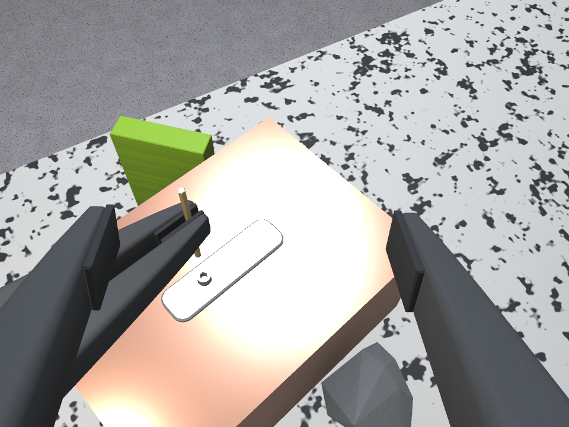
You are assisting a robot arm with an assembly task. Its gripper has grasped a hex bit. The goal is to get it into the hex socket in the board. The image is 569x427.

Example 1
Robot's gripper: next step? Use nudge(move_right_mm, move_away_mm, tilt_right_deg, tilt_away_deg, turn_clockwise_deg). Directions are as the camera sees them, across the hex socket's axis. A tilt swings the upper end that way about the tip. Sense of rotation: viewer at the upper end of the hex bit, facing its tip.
nudge(0.1, 0.1, 0, 0, 0)
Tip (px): [198, 255]
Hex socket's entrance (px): [203, 275]
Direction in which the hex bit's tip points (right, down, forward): [-0.02, 0.53, 0.85]
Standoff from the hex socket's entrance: 23 mm
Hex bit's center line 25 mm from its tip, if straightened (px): [191, 228]
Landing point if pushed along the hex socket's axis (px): [203, 275]
